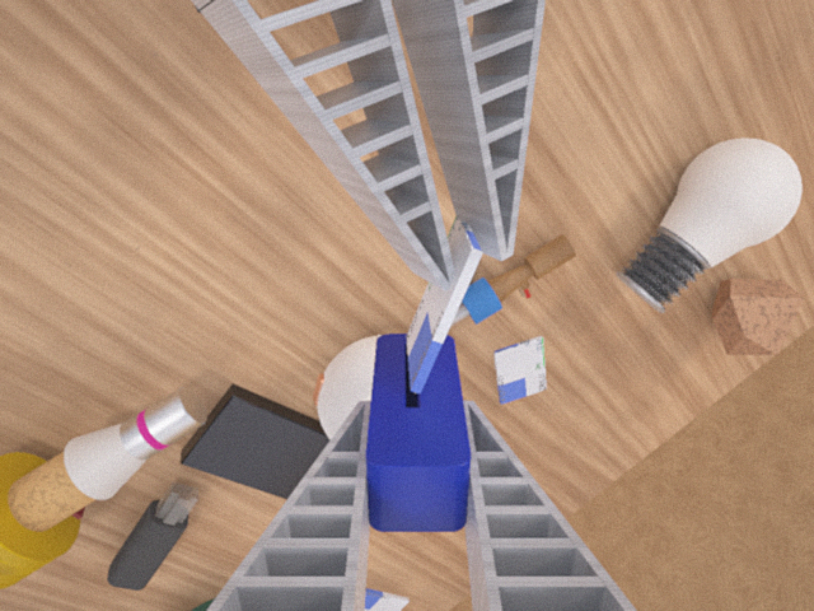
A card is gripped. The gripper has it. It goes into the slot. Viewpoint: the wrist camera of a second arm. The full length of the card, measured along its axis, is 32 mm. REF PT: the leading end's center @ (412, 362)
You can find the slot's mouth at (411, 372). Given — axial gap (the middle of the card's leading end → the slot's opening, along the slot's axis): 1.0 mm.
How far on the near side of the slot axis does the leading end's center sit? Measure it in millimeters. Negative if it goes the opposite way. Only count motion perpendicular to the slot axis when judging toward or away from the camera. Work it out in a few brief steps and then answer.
Leading end at (412, 362), slot at (411, 372)
Gap along the axis ≈ 1.0 mm
Pushed straight in, it lands at (412, 366)
Its miss has a component of 5.6 px to the far side
Scale that way ≈ 2.53 px/mm
Offset = 5.6 / 2.53 = 2.2 mm
Final answer: -2.2
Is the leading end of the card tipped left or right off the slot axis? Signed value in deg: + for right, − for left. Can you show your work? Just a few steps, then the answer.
Leading end at (412, 362)
30 mm back along its center line: (465, 239)
If it were straight, that would be at (413, 233)
The difference has a component of 52.3 px right
At about 5.04 px/mm, that's 52.3 / 5.04 = 10.4 mm
Its back end leans asin(10.4 / 30) = 20° that way, so its leading end points left
Final answer: -20
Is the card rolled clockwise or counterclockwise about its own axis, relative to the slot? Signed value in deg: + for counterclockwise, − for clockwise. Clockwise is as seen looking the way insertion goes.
2
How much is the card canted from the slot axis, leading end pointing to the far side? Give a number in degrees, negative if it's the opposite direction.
-4
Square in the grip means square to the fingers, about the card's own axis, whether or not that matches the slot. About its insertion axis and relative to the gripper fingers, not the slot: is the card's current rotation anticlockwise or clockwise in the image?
clockwise
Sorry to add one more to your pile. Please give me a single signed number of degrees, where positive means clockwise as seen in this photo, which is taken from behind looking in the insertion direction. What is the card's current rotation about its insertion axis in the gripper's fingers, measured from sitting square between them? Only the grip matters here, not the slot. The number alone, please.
31
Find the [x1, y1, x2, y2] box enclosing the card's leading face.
[406, 336, 420, 394]
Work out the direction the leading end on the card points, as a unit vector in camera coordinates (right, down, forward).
[-0.35, 0.86, 0.37]
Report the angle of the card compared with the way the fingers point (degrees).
37
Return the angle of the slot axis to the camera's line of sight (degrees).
56
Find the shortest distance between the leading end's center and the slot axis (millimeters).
2.2
